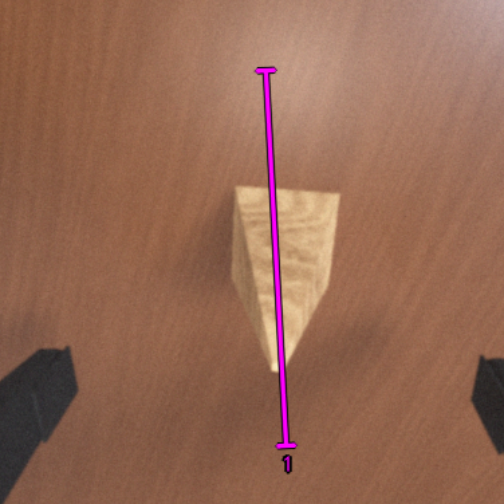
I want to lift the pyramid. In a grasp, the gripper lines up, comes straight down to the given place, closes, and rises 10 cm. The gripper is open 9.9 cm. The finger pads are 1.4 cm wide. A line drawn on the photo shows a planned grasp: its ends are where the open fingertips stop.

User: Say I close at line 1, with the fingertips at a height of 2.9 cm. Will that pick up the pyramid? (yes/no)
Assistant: yes
